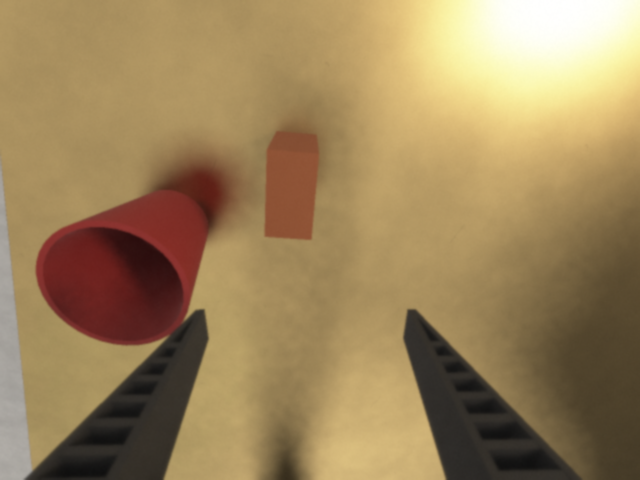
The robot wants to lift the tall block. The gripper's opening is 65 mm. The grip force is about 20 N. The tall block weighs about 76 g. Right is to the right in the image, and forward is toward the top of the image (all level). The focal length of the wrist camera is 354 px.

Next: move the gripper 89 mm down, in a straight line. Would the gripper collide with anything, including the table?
No.

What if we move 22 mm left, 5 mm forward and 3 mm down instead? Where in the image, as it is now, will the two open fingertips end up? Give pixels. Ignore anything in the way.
(138, 308) and (336, 308)

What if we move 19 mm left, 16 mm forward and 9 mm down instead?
(150, 269) and (348, 269)
